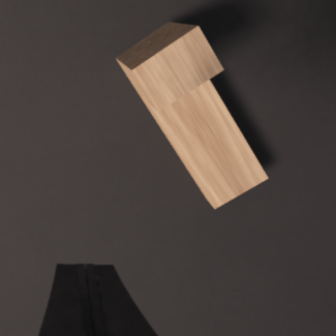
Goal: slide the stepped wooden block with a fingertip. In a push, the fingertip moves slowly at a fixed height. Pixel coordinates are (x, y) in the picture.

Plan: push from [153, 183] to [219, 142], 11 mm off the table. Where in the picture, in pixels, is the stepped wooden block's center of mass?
[184, 101]

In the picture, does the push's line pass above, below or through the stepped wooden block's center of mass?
Below it

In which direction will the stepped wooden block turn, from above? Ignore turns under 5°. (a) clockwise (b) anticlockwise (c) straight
b
